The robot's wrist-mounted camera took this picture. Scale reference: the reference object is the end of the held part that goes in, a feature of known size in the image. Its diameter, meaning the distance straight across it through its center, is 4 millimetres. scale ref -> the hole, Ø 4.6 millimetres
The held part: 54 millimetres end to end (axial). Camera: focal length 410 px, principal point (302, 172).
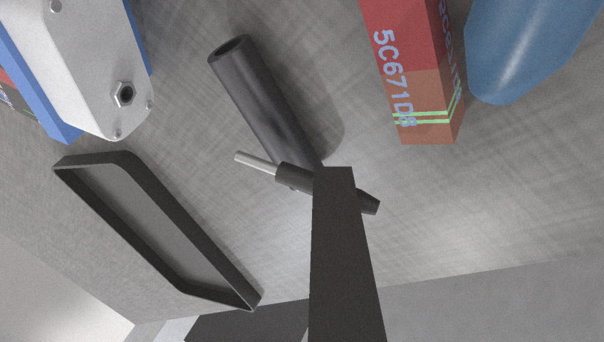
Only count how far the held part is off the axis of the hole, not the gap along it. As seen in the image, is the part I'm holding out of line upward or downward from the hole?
downward

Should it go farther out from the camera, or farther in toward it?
Farther in toward the camera, 11.2 mm.

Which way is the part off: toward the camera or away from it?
Away from the camera, 11.2 mm.
